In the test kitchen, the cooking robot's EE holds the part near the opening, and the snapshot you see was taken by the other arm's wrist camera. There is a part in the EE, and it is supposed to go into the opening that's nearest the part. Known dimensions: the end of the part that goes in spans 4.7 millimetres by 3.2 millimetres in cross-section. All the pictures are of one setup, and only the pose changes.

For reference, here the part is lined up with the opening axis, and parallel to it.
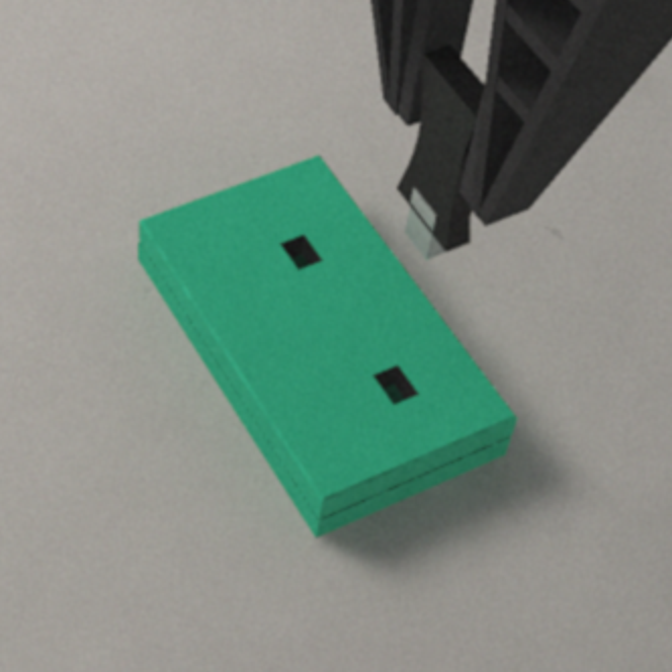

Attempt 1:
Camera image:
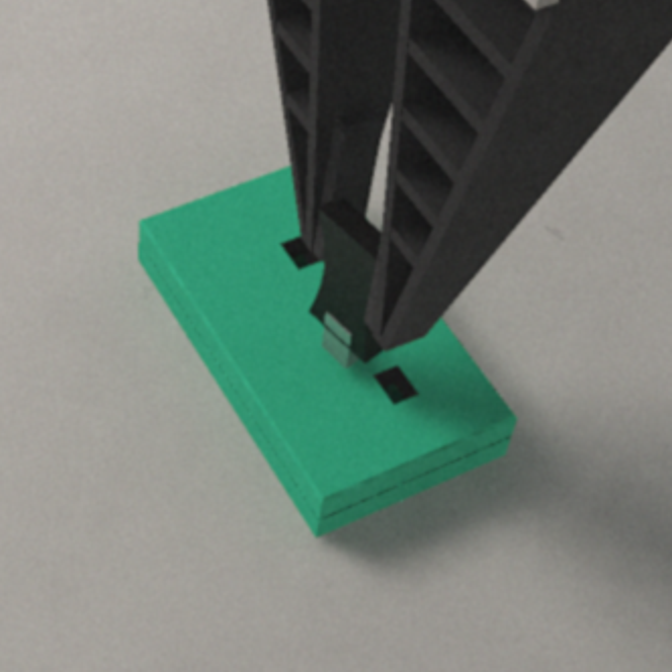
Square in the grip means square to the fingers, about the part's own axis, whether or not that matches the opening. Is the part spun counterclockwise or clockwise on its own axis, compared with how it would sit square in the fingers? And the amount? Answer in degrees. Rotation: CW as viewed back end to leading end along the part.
counterclockwise, 12 deg

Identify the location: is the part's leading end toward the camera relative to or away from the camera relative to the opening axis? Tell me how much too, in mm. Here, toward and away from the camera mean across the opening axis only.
away, 3 mm
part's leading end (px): (342, 351)
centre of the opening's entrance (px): (395, 384)
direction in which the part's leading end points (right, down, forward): [0.00, 0.54, 0.84]

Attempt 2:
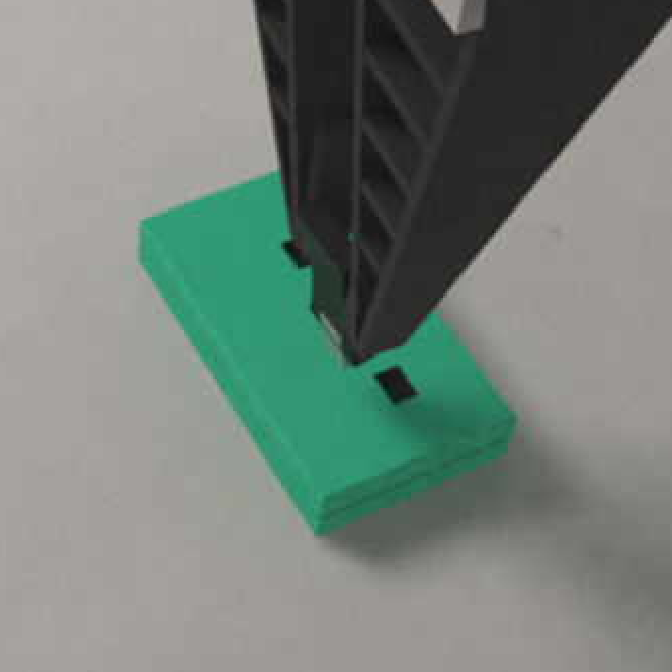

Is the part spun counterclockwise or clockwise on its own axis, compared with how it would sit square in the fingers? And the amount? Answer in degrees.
counterclockwise, 7 deg
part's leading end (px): (345, 351)
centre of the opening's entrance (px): (395, 384)
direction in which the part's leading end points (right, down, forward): [0.15, 0.49, 0.86]

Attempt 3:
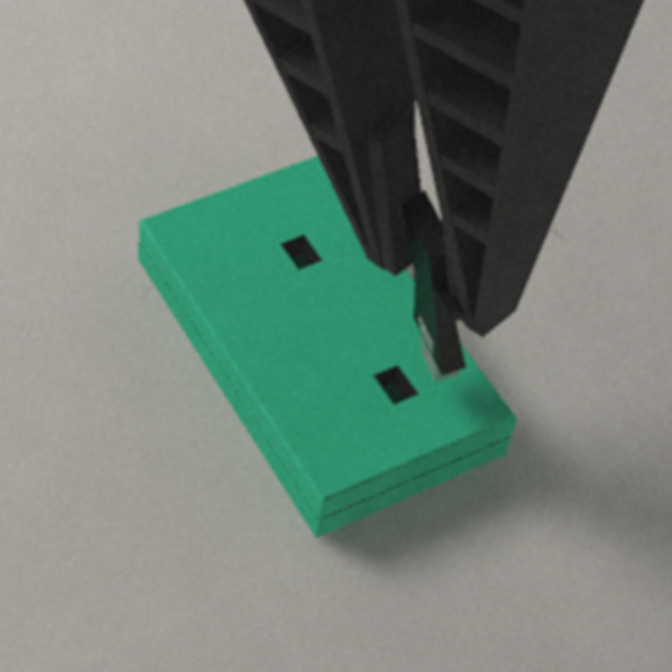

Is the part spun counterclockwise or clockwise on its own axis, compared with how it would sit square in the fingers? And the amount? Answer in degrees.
clockwise, 25 deg
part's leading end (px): (441, 366)
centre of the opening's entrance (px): (395, 384)
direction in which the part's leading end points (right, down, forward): [0.18, 0.63, 0.76]

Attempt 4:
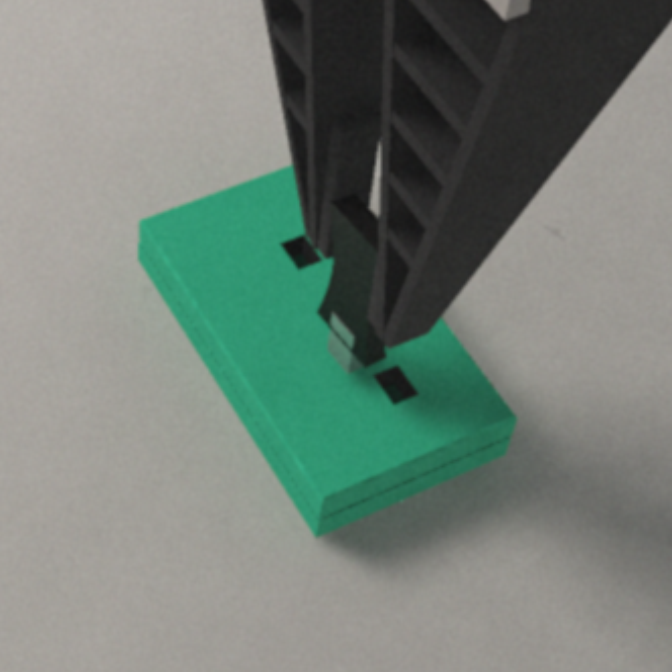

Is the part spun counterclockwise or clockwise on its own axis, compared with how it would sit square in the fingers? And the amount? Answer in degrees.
counterclockwise, 6 deg

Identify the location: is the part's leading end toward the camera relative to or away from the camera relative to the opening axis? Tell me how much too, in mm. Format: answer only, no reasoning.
away, 2 mm
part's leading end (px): (347, 357)
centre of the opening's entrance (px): (395, 384)
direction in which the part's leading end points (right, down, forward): [-0.02, 0.59, 0.81]

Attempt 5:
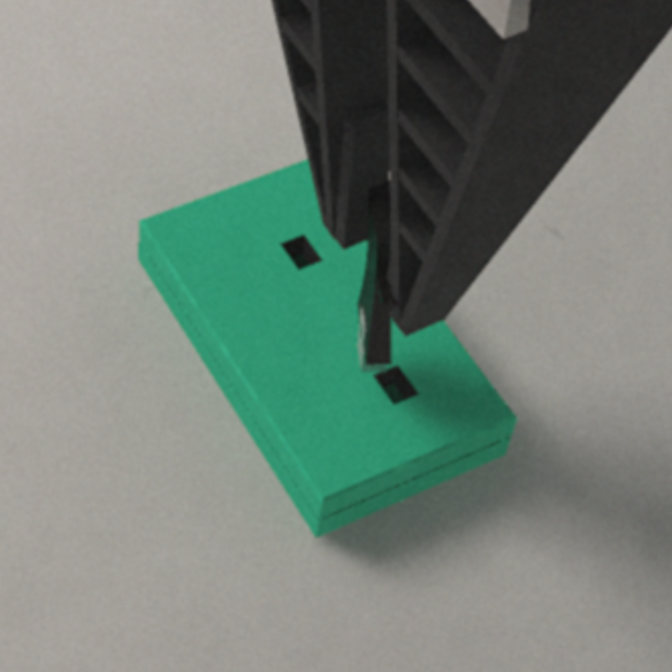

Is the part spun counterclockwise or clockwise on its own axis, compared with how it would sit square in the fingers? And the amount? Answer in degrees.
clockwise, 25 deg

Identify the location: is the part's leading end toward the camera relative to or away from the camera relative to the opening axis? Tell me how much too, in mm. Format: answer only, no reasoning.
away, 1 mm
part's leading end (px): (371, 359)
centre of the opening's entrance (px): (395, 384)
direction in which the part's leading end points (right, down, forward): [0.01, 0.66, 0.75]

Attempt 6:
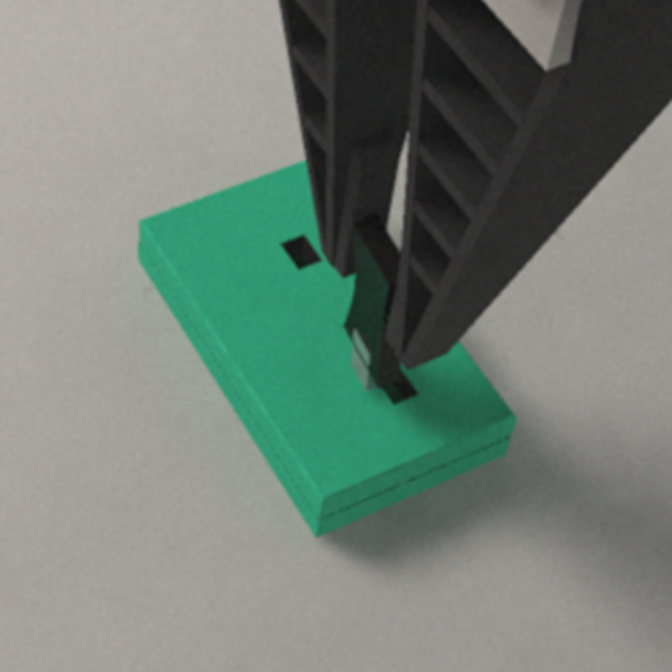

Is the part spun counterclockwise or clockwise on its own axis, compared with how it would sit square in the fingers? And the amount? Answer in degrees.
clockwise, 6 deg

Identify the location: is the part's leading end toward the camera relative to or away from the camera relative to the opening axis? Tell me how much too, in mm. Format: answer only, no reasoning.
away, 1 mm
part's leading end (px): (369, 374)
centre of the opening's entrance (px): (395, 384)
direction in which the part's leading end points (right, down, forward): [0.03, 0.56, 0.83]
